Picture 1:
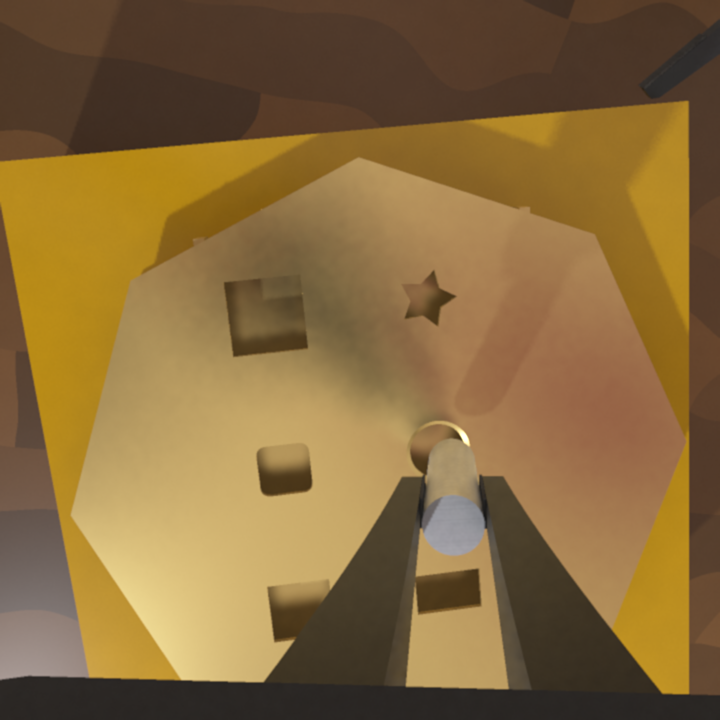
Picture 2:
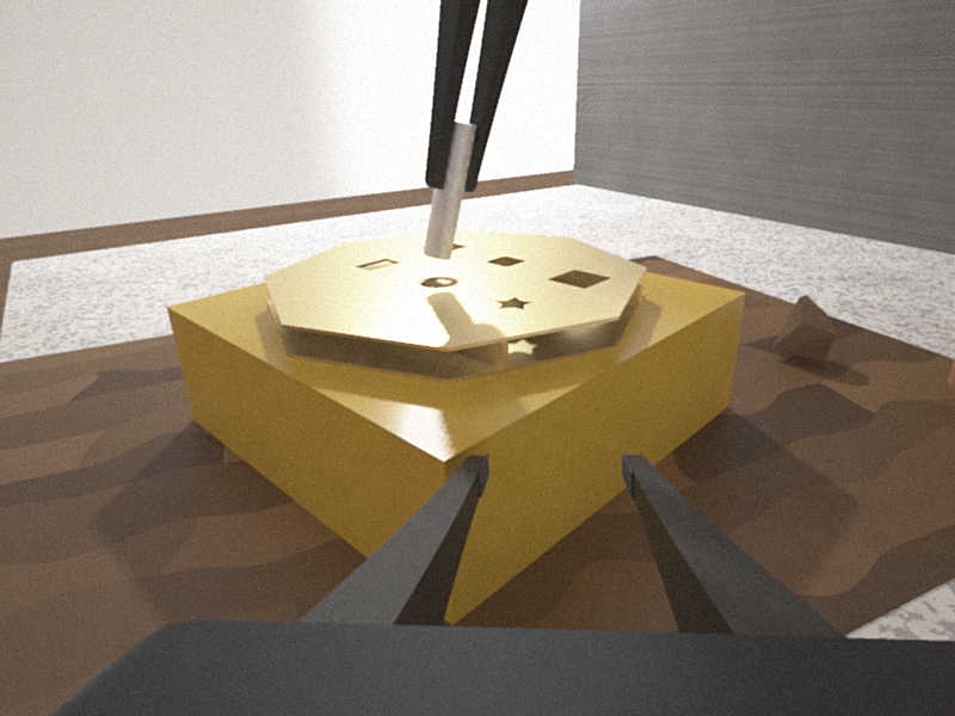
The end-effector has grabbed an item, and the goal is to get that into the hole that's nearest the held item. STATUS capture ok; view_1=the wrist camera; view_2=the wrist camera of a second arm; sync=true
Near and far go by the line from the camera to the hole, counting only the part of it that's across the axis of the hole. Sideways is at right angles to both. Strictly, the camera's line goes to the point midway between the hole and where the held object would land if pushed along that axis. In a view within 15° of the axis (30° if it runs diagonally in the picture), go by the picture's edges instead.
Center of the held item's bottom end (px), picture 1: (451, 461)
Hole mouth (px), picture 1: (438, 451)
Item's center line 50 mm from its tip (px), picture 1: (453, 513)
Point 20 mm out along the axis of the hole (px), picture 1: (452, 474)
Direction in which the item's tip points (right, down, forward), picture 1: [0.11, -0.10, 0.99]
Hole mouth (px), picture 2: (438, 282)
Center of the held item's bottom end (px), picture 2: (437, 255)
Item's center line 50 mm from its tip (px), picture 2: (457, 142)
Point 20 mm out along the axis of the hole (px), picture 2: (436, 239)
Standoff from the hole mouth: 13 mm
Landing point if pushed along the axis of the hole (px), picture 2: (438, 283)
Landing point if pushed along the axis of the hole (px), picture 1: (442, 446)

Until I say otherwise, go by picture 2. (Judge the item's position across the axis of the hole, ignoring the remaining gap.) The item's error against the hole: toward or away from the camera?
Toward

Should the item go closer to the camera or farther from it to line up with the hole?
Farther

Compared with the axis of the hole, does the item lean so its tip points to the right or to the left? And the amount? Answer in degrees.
Left, 13°

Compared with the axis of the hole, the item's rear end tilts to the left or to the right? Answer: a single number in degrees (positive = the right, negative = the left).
+13

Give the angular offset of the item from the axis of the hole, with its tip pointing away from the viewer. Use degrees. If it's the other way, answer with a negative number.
-2

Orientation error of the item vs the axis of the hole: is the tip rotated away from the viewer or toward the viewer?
Toward

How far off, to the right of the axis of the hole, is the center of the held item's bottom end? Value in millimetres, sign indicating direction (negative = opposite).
0

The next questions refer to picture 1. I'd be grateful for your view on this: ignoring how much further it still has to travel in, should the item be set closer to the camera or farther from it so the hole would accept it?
farther

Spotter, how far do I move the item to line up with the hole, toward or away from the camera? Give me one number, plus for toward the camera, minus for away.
-1 mm
